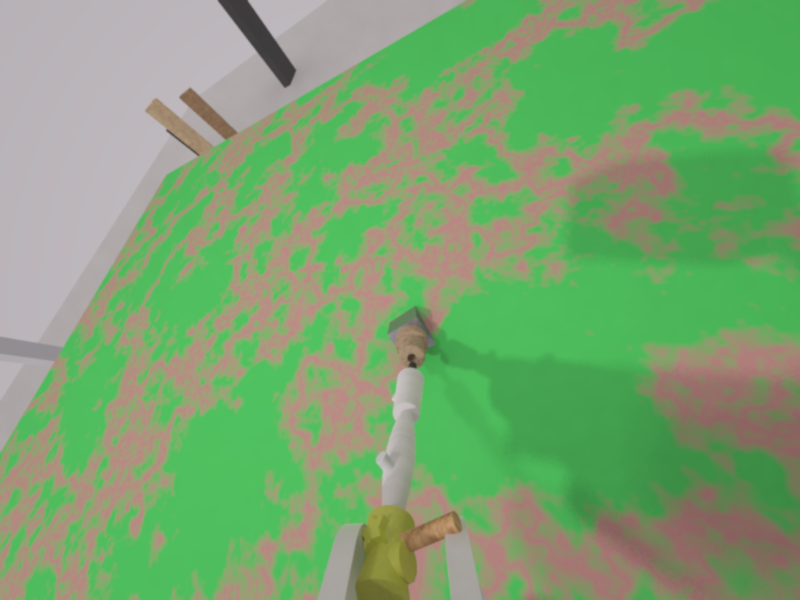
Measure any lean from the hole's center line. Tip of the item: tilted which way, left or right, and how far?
5° to the right
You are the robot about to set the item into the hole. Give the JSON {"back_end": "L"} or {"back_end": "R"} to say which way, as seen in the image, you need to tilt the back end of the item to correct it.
{"back_end": "R"}
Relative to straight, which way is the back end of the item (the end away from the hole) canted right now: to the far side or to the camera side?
Camera side
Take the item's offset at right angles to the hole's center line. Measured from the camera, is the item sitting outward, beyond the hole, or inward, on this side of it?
Outward
